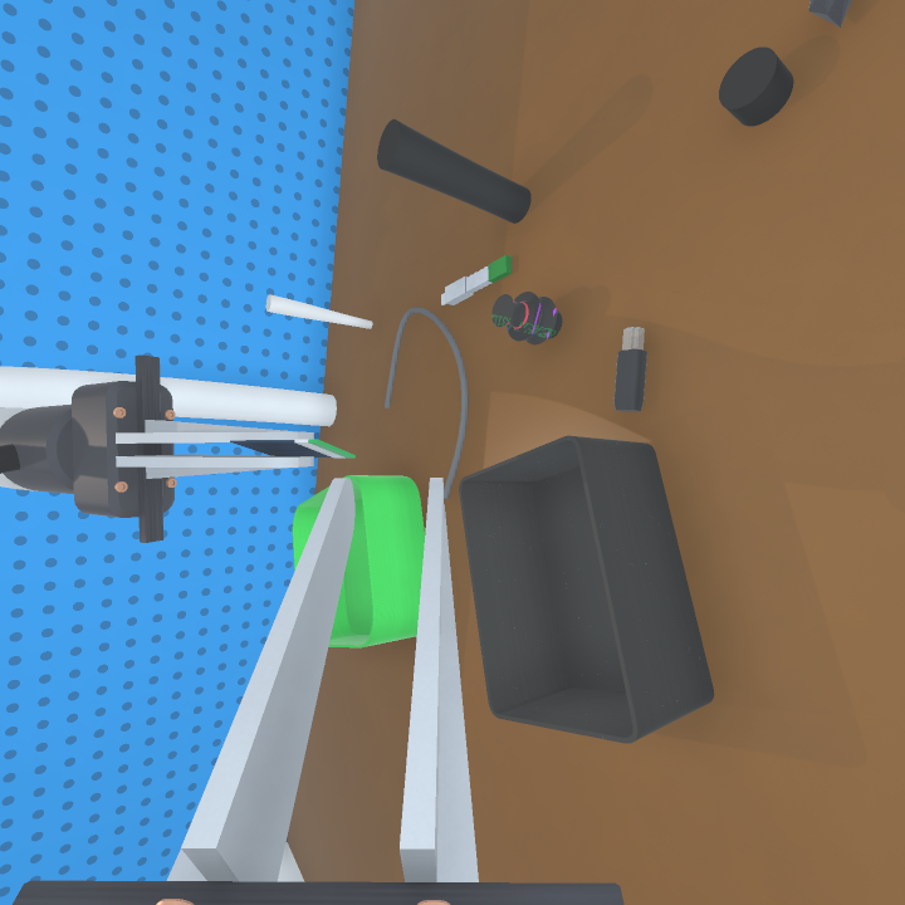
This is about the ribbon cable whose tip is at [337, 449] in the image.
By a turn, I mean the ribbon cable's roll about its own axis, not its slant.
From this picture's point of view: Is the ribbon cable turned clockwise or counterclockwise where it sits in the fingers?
Clockwise
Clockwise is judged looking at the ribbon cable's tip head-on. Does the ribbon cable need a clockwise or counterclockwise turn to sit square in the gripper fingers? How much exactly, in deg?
Counterclockwise, 16°
